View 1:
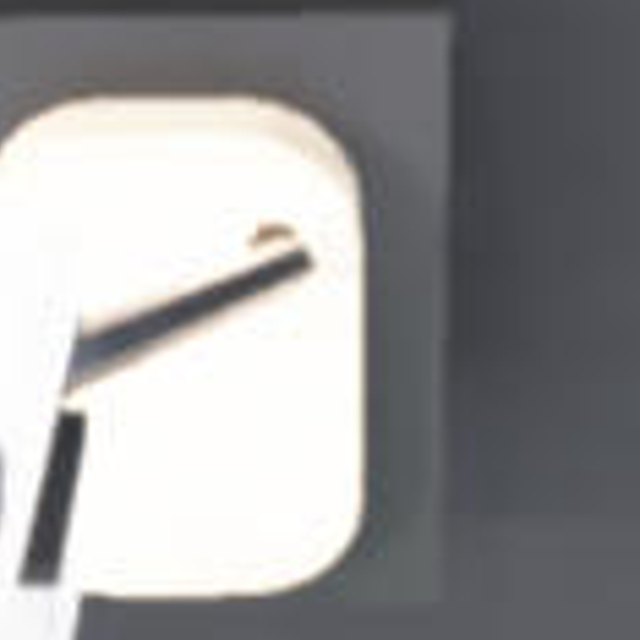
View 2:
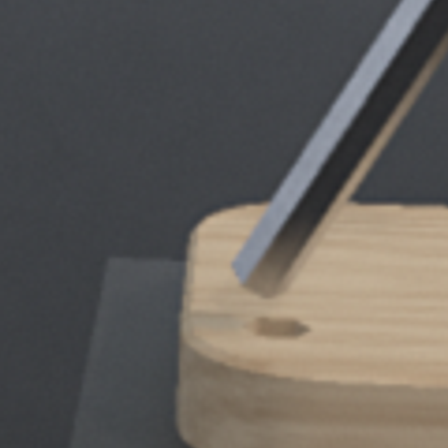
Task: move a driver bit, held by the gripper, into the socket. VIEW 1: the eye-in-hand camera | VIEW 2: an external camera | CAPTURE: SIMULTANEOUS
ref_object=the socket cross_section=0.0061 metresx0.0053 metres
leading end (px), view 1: x=294, y=263
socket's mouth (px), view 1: x=275, y=245
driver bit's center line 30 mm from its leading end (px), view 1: x=123, y=337
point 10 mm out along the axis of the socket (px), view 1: x=273, y=296
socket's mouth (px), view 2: x=277, y=327
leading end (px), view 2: x=256, y=281
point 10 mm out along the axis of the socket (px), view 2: x=281, y=216
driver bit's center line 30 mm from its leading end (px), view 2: x=435, y=9
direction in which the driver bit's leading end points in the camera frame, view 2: [-0.40, 0.76, 0.52]
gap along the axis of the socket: 4.2 mm
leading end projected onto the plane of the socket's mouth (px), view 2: x=254, y=327
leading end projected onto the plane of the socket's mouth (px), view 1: x=295, y=242
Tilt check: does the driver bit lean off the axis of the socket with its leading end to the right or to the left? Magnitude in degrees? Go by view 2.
left, 27°
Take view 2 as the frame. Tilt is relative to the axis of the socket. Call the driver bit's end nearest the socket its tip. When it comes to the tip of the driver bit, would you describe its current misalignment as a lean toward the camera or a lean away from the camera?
Away
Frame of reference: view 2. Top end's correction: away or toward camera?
away
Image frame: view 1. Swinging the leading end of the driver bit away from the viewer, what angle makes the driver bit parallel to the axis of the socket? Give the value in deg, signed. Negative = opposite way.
-14
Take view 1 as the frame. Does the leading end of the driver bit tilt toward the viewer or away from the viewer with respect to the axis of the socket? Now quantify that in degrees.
away, 14°
